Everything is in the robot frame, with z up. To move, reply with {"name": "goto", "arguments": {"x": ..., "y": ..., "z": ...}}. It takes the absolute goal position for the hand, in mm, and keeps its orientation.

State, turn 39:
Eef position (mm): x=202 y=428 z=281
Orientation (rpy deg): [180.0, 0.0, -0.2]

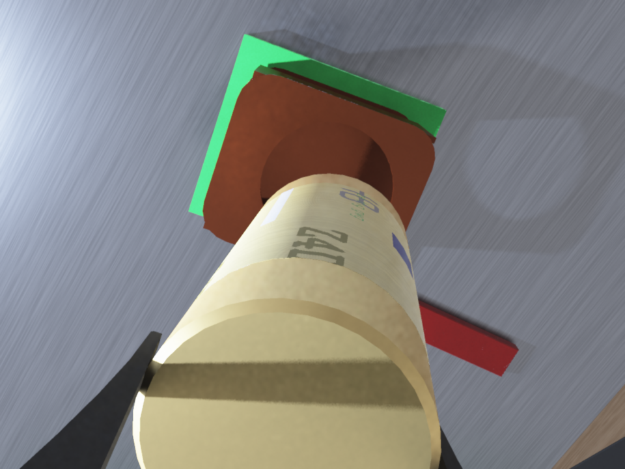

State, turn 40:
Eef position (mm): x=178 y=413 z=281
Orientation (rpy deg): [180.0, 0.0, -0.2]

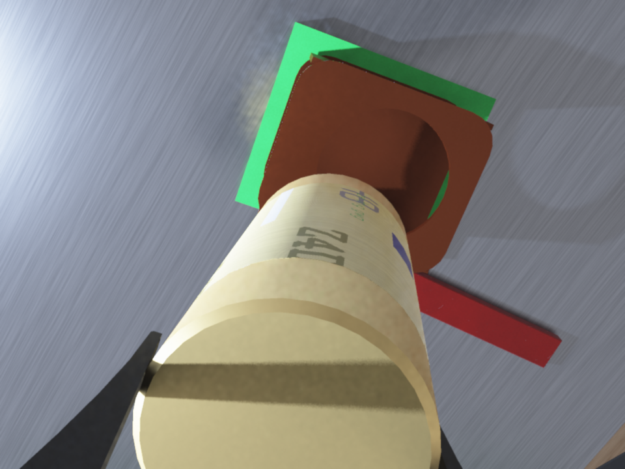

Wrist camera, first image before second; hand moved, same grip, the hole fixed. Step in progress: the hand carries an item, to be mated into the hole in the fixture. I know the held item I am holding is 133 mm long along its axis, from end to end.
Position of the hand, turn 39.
x=202 y=428 z=281

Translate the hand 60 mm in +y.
{"name": "goto", "arguments": {"x": 178, "y": 473, "z": 281}}
